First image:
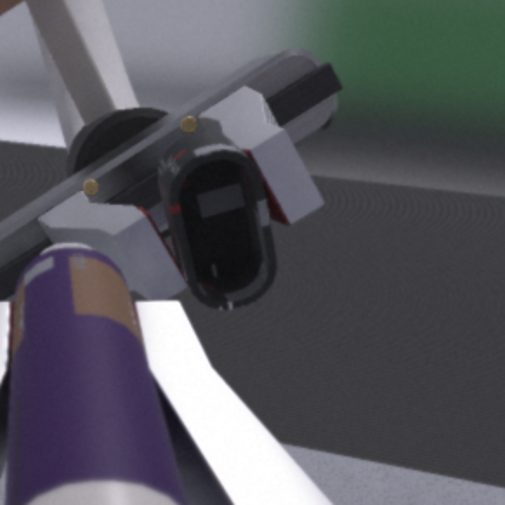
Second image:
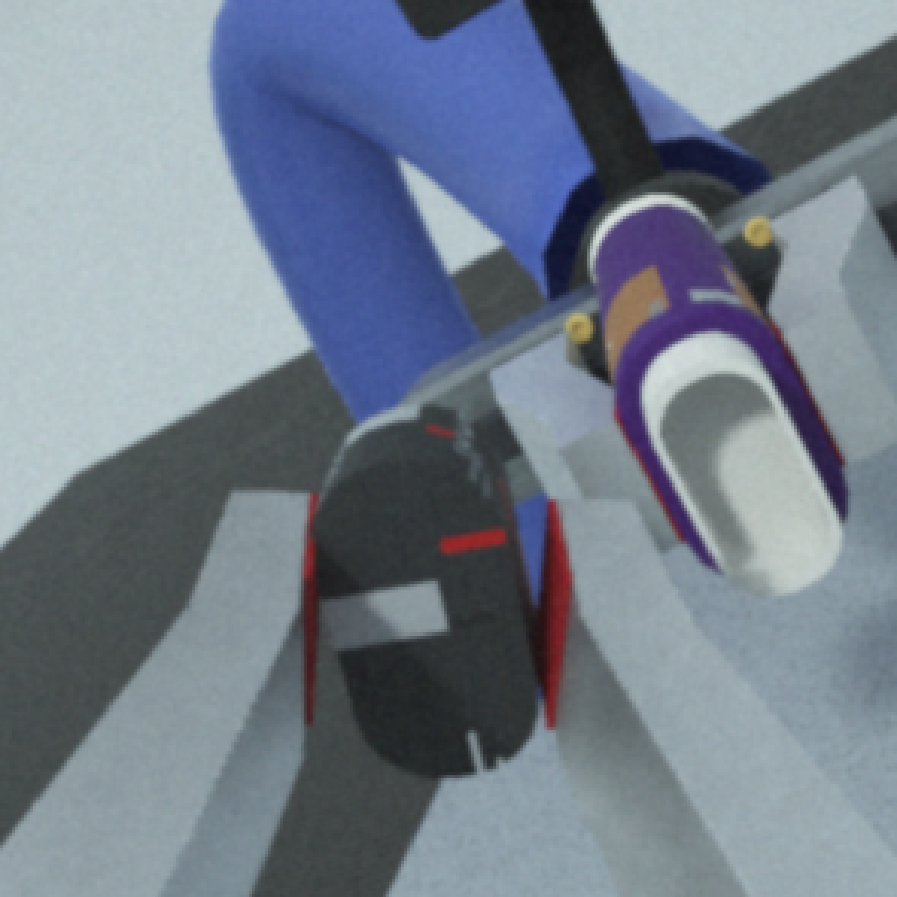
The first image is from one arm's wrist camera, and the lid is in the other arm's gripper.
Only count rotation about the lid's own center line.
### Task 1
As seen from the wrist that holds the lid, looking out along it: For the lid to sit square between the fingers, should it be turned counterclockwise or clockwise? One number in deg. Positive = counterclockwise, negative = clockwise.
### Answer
-15

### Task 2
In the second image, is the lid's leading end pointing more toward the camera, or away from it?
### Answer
Away
